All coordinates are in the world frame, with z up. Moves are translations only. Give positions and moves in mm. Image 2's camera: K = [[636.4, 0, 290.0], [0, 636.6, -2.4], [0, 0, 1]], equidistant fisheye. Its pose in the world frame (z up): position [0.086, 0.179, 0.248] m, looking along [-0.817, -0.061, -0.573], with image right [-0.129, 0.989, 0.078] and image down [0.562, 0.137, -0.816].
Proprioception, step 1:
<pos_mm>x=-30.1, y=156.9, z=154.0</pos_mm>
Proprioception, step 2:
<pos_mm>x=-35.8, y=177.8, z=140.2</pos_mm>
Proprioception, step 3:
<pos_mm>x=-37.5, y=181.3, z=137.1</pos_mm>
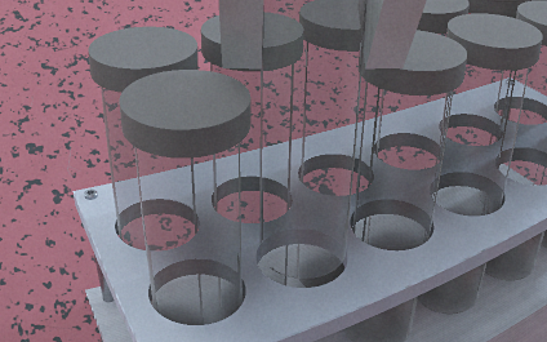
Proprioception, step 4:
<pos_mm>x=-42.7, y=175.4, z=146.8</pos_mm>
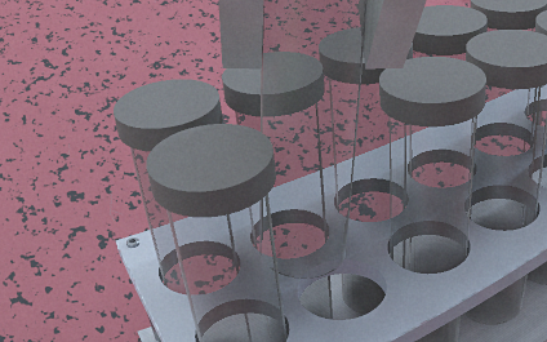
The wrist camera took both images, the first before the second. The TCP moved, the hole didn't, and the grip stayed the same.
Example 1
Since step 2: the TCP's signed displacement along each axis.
x=-6.9, y=-2.4, z=6.6
